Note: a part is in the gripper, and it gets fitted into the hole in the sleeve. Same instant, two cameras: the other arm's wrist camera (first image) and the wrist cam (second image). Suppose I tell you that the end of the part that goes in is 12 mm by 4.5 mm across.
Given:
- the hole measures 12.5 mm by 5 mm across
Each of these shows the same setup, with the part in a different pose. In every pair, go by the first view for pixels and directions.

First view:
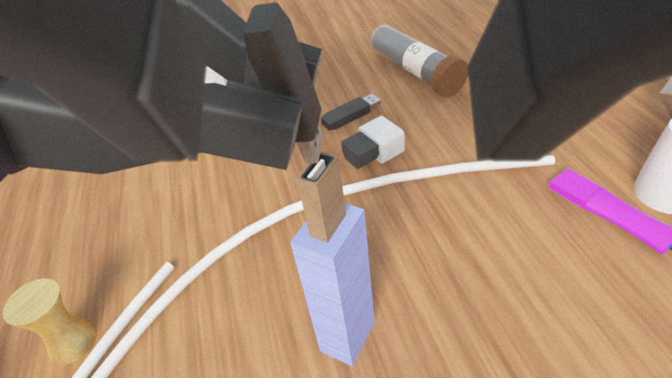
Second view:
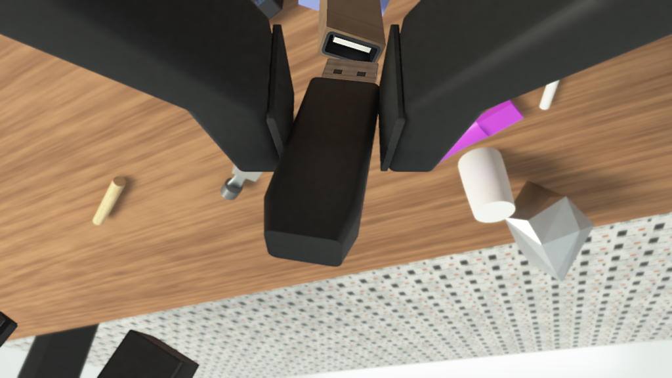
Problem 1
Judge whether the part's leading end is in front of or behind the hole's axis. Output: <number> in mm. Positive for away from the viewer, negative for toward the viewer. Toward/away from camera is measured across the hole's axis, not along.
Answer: 0
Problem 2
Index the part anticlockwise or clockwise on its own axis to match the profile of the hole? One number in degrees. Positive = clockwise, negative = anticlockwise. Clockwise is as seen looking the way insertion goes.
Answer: 19
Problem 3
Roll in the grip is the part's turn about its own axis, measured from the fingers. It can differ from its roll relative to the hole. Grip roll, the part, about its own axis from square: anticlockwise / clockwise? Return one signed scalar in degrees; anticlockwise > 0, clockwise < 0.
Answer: 0
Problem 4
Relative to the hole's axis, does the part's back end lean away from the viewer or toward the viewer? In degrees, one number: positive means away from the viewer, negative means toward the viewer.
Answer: -8
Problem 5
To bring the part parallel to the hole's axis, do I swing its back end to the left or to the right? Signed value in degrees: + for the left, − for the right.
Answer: -8

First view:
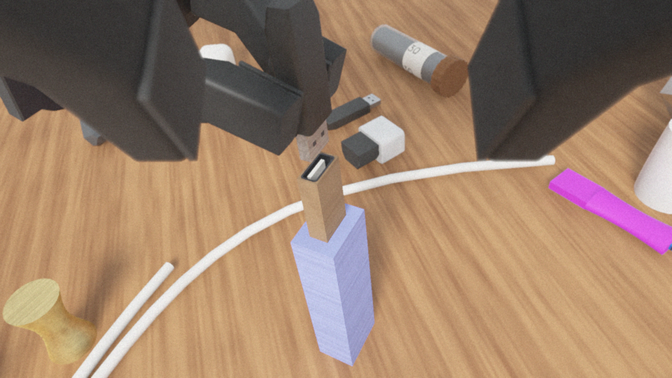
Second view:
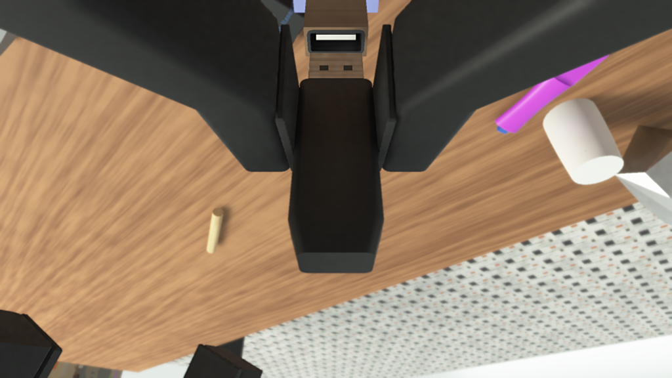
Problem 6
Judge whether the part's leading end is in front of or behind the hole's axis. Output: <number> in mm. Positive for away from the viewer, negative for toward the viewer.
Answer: 0
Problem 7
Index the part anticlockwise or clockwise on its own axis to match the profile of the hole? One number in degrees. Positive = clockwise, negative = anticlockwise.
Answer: 0
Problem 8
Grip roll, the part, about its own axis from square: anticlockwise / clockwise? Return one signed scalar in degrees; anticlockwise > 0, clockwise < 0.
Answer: 0
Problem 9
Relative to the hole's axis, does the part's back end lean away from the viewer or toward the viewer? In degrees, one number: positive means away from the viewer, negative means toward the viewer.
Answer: 0
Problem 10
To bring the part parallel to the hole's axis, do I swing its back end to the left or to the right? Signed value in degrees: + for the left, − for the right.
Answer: 0

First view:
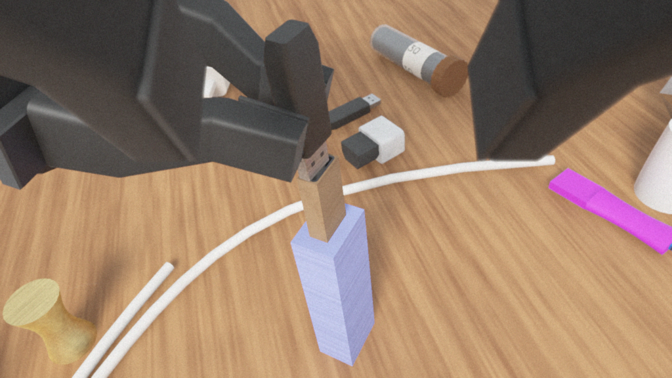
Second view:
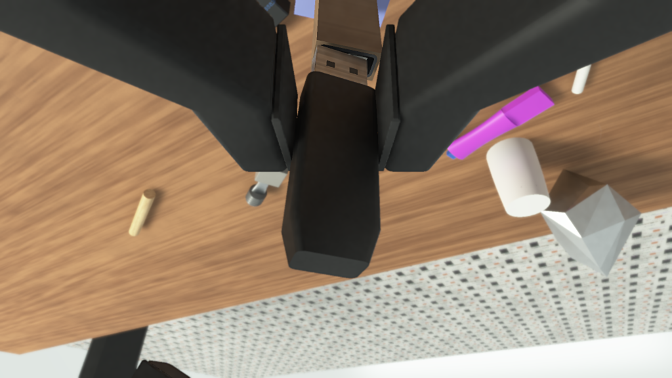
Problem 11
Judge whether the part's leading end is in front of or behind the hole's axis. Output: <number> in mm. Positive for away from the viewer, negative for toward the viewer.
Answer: -1
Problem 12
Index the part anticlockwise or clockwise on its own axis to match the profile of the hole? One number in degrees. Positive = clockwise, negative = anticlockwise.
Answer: -5
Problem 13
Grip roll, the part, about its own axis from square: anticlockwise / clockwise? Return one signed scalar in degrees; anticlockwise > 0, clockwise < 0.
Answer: -18
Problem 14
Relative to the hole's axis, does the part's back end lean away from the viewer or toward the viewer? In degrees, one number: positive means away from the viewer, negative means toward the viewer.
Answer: -2
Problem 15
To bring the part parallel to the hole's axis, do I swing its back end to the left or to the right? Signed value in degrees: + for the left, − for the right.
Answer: -1

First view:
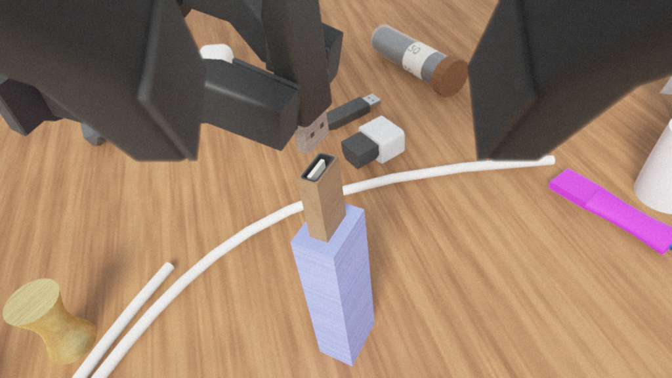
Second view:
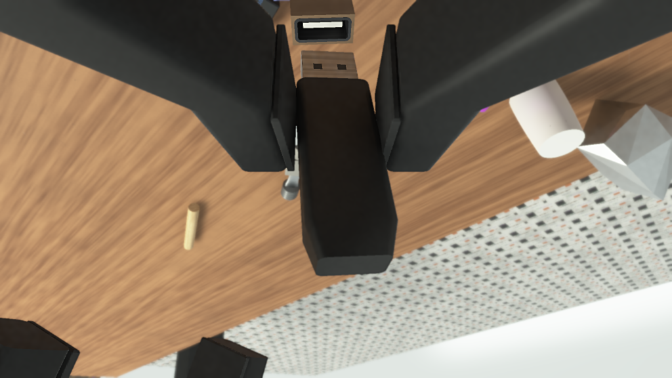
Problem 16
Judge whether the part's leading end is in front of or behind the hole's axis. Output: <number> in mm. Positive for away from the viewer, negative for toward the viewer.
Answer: 0
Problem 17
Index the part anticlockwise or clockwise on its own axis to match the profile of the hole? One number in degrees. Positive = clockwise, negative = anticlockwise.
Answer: -5
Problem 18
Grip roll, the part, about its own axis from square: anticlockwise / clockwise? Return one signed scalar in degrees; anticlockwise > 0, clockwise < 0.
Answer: -7
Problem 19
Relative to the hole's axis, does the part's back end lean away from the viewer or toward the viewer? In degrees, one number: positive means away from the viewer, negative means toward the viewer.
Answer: 0
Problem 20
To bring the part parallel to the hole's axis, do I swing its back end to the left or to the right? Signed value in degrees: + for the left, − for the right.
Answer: 0

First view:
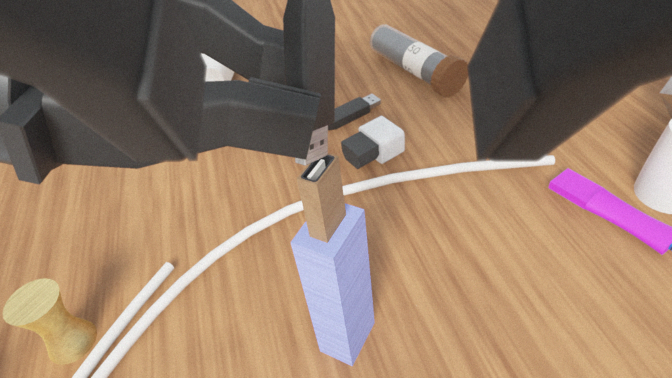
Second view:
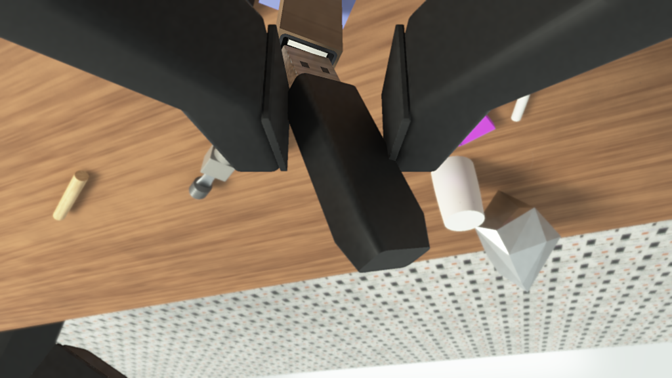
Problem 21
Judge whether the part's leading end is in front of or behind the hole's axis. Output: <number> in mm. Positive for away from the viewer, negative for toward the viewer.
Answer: 0
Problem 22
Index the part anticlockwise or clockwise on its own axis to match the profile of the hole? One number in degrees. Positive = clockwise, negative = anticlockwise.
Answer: -8
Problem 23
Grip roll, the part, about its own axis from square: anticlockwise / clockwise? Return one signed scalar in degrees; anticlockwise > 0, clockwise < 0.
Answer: -32
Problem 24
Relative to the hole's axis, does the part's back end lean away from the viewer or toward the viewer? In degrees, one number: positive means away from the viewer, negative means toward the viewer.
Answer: 18
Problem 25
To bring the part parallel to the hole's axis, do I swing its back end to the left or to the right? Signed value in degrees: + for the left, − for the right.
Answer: 9

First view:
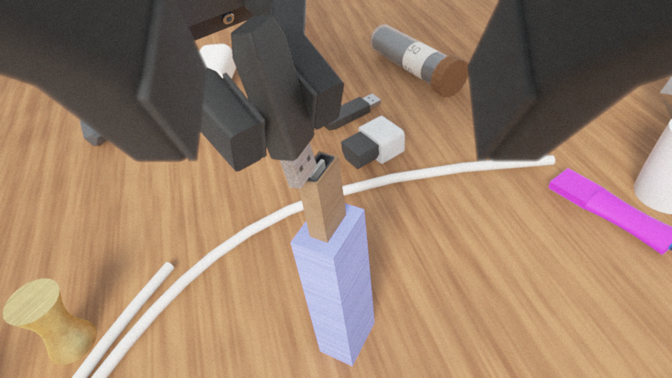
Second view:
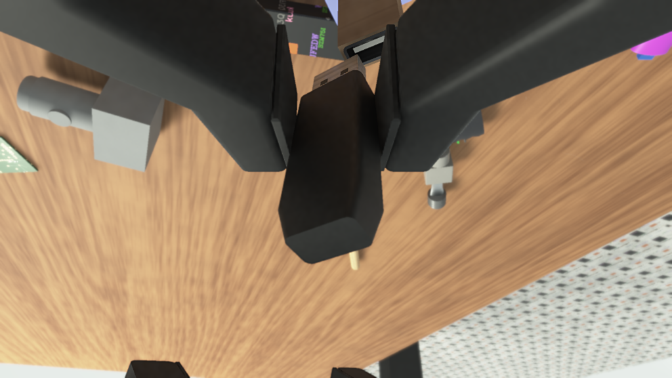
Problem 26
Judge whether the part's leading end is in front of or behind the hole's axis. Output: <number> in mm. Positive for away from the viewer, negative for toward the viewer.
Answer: -8
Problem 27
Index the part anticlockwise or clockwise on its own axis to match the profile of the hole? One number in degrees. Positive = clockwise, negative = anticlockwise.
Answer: 5
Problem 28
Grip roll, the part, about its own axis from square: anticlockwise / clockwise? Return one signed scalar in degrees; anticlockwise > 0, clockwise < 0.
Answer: 30
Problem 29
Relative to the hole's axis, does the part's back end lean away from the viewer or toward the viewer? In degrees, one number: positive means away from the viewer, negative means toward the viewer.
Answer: 7
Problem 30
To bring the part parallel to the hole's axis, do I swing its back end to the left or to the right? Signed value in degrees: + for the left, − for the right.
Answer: -6
